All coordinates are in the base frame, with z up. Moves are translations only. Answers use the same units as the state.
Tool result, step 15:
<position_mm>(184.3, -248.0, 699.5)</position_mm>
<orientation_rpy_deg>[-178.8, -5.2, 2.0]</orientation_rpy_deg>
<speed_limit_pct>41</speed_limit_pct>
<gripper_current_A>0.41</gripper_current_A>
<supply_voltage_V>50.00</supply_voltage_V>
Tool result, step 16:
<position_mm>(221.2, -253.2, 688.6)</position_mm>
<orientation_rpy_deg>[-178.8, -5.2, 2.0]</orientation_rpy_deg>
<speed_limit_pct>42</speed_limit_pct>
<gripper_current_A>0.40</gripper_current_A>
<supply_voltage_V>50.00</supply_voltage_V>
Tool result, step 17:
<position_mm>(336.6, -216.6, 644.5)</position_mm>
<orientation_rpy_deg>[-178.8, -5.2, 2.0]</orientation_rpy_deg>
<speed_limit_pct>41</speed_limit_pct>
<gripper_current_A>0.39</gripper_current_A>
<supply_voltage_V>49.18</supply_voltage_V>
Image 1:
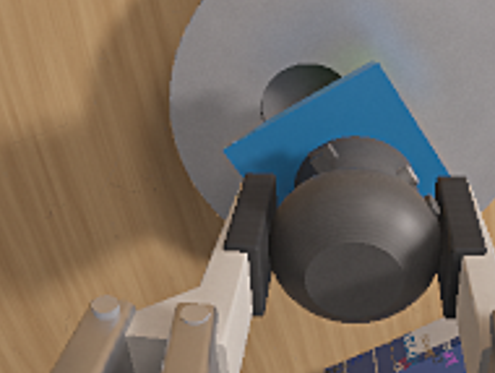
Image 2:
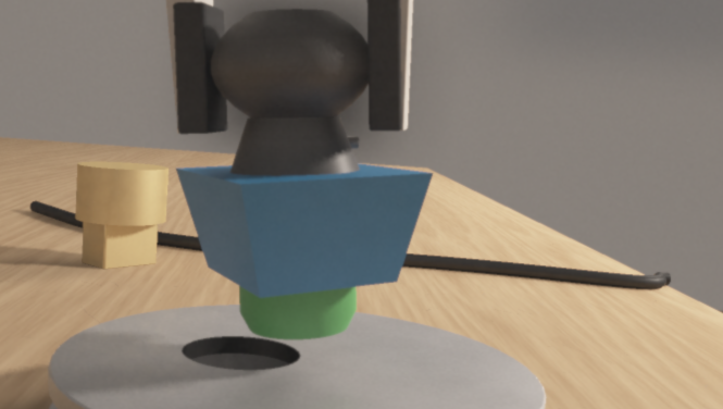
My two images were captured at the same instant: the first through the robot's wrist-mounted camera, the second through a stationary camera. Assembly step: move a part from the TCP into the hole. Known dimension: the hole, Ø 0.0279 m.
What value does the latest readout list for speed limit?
41%
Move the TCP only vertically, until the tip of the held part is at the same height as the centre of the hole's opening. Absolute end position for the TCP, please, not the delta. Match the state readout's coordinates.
(336.6, -216.6, 636.3)
